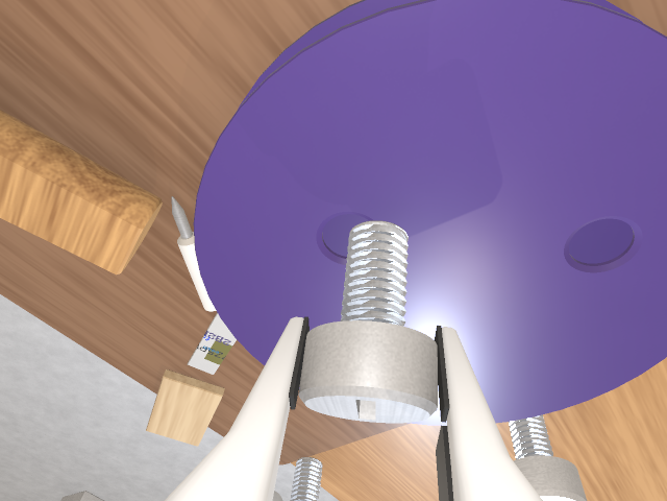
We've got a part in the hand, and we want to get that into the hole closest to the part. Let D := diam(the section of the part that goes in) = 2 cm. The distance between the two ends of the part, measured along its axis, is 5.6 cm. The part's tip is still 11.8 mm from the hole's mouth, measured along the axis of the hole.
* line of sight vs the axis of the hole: 38°
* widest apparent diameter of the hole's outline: 57 px
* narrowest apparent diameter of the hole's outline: 45 px
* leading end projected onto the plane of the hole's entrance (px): (379, 215)
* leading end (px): (378, 235)
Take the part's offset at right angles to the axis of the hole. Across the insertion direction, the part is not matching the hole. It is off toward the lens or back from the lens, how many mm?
Toward the lens, 11.9 mm.
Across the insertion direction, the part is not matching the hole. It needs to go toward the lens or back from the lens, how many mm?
Back from the lens, 11.9 mm.
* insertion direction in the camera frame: [0.10, -0.62, 0.77]
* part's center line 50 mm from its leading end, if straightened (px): (373, 356)
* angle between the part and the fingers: 22°
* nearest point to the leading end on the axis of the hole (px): (347, 260)
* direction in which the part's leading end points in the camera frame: [0.10, -0.87, 0.48]
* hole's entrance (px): (349, 239)
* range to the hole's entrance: 17.3 cm
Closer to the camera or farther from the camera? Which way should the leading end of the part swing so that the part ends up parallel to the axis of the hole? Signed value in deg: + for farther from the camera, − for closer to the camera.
22
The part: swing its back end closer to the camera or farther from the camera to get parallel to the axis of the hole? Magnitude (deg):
closer, 22°
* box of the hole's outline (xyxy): [321, 216, 378, 261]
